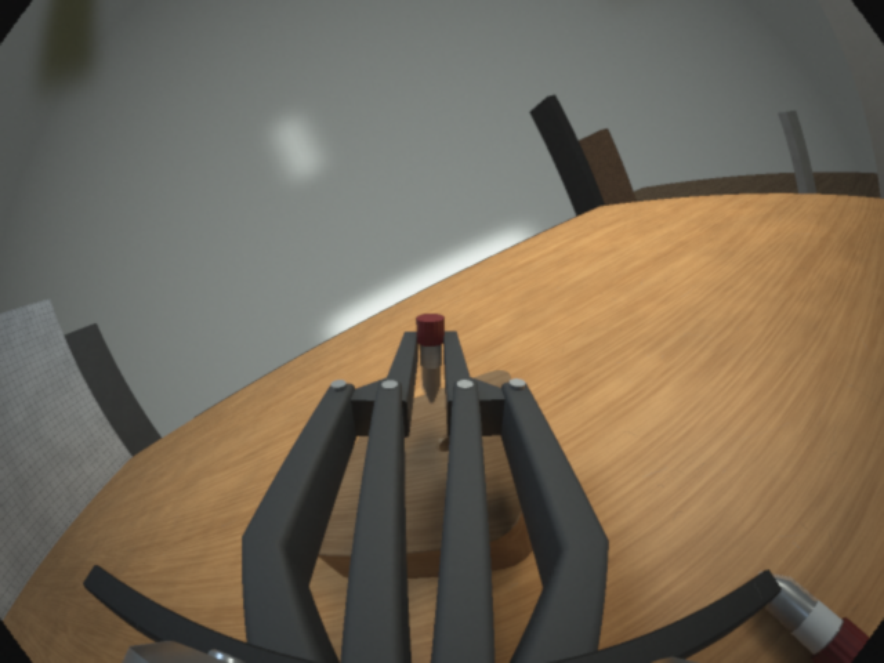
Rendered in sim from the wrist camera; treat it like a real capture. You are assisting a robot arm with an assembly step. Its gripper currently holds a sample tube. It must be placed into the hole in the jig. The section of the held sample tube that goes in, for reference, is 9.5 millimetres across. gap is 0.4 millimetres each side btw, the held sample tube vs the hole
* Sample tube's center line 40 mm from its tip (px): (430, 320)

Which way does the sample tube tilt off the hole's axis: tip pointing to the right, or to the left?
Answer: Left
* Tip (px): (431, 403)
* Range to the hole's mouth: 14.4 cm
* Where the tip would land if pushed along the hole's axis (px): (443, 422)
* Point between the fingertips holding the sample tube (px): (430, 345)
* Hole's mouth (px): (448, 441)

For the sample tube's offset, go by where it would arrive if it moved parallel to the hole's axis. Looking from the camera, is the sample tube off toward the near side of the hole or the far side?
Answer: Far side

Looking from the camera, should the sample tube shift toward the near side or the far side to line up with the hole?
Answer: Near side

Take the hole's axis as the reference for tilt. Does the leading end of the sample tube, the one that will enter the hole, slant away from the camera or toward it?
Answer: away
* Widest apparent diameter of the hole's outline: 24 px
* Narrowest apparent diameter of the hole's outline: 13 px
